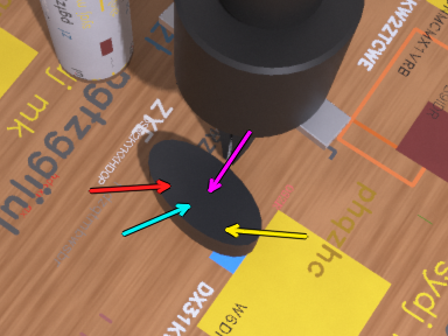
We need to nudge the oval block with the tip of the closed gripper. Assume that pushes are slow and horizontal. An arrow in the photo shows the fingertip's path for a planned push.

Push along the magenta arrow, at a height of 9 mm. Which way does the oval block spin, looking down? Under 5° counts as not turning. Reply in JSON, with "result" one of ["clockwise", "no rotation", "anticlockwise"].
{"result": "no rotation"}
